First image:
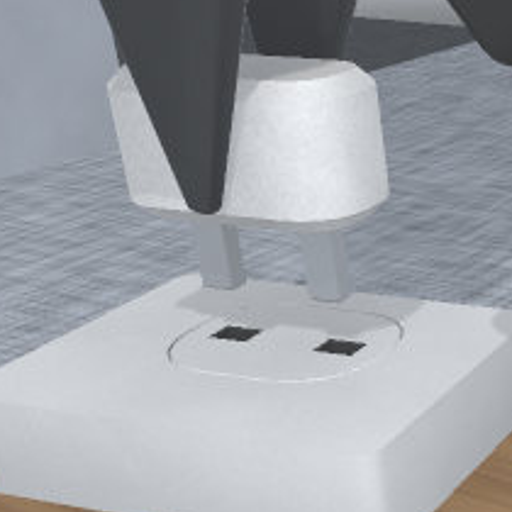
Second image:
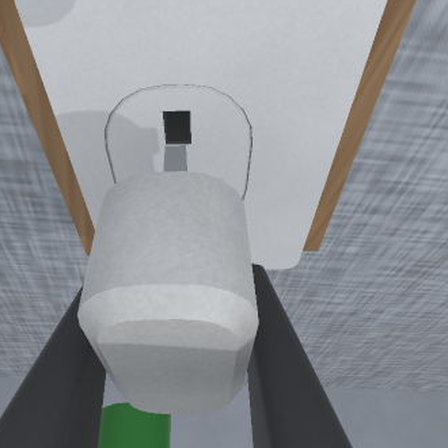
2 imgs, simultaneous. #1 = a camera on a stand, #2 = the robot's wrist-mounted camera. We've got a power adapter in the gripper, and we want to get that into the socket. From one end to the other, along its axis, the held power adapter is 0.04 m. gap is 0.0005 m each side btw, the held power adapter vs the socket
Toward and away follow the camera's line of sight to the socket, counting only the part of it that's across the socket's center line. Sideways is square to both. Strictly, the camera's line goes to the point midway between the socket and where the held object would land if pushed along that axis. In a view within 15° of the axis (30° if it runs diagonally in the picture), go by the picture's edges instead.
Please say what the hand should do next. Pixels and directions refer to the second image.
It's lined up and straight, so slide it straight in.
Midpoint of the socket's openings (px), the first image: [287, 340]
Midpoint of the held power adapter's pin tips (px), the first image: [277, 292]
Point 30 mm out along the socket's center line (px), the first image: [260, 182]
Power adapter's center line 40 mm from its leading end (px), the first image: [239, 68]
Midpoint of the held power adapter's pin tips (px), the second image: [179, 198]
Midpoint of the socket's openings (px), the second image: [180, 169]
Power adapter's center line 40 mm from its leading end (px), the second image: [174, 376]
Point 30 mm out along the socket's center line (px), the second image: [177, 272]
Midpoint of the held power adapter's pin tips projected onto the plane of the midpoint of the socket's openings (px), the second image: [180, 171]
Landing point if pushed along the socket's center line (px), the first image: [285, 340]
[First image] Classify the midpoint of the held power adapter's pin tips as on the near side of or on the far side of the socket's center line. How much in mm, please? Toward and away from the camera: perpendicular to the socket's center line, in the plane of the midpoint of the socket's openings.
0 mm
